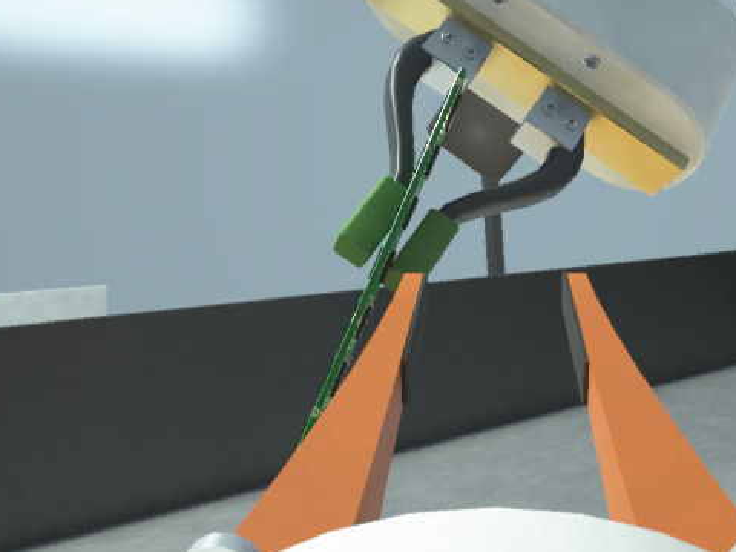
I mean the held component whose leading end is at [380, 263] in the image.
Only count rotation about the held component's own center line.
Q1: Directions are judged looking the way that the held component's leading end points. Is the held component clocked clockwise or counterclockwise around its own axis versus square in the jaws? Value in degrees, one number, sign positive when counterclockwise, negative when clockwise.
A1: -12
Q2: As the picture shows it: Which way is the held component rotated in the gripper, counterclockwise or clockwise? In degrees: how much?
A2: Counterclockwise, 12 degrees
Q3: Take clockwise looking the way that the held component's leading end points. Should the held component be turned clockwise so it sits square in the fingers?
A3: No
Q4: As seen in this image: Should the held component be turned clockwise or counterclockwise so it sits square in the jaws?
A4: Clockwise
